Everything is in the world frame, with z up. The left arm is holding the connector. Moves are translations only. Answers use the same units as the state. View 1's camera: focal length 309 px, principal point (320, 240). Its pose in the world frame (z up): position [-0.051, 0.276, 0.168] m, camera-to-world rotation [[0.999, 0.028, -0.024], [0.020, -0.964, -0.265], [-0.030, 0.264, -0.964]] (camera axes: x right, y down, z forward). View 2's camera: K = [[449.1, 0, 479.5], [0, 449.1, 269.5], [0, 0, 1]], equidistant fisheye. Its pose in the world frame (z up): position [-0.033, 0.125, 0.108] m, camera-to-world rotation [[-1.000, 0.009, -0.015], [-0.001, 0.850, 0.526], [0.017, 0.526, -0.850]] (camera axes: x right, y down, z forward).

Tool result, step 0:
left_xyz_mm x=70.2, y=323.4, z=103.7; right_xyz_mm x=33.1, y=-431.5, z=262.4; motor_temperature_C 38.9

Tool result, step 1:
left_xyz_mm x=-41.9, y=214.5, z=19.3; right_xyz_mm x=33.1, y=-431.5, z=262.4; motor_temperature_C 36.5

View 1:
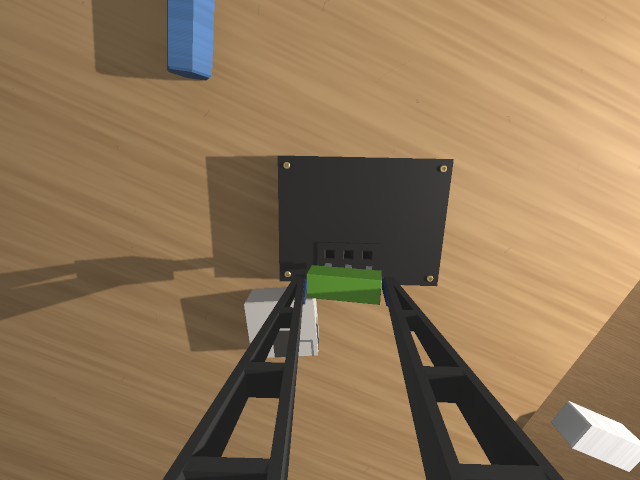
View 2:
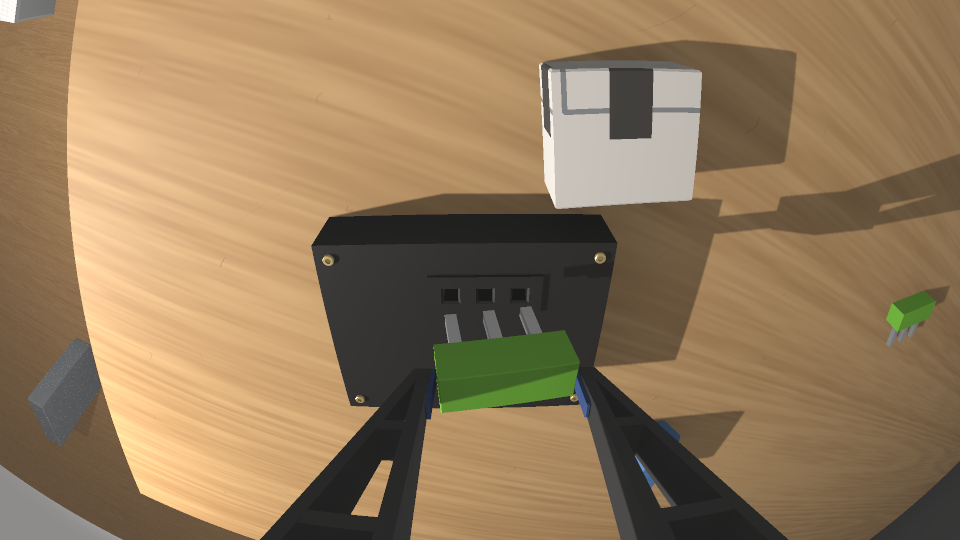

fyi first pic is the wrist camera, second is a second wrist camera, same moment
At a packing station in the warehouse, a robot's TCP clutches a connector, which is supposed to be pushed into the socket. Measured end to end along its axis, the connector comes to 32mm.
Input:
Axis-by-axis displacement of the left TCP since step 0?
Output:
x=-112.1, y=-108.9, z=-84.4

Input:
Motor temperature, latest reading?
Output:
36.5 C

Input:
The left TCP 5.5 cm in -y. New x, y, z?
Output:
x=-41.9, y=159.5, z=19.3
